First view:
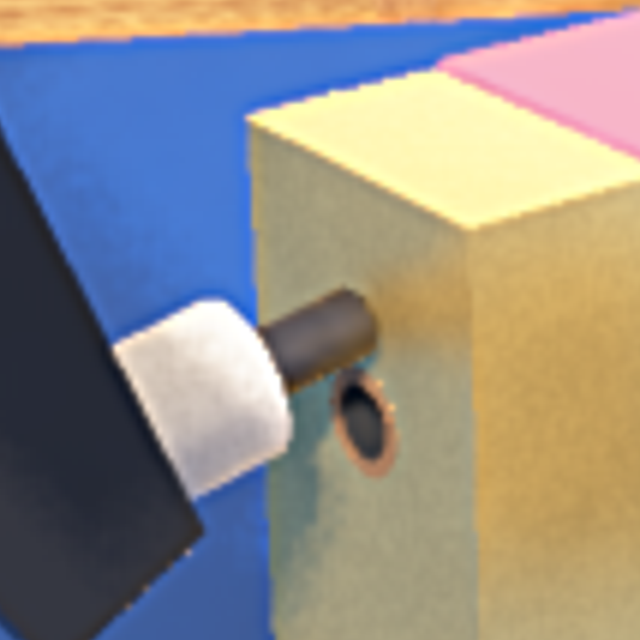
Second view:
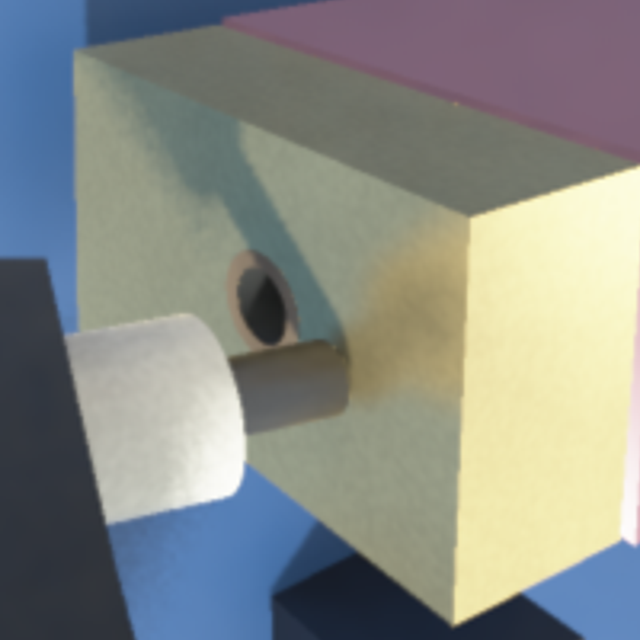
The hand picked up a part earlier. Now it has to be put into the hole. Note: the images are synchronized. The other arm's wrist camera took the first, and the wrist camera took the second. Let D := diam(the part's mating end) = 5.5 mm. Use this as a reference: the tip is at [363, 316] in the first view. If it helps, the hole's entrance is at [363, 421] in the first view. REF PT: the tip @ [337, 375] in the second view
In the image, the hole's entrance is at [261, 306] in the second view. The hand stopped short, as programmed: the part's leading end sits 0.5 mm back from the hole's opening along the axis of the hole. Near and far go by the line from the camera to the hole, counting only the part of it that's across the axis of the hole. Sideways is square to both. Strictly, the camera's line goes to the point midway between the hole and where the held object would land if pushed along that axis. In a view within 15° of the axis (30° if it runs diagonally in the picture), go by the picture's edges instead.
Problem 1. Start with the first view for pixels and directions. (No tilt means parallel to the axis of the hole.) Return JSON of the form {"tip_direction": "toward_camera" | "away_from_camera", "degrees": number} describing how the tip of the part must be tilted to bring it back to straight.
{"tip_direction": "away_from_camera", "degrees": 5}
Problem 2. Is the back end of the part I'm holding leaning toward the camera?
No.
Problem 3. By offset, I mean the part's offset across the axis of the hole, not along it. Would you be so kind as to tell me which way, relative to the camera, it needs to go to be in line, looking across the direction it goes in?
Away from the camera
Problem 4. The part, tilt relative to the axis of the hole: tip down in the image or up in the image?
Up
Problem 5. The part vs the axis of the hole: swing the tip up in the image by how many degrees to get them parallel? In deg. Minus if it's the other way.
-9
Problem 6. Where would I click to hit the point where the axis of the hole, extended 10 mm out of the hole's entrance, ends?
[251, 457]
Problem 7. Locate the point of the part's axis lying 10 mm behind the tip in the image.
[252, 372]
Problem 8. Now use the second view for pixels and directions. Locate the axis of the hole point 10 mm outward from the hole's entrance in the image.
[158, 338]
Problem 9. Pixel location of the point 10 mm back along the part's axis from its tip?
[215, 400]
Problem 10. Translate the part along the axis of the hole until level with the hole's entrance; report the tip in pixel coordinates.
[342, 373]
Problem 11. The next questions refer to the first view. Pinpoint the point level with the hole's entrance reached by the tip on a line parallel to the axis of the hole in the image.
[369, 314]
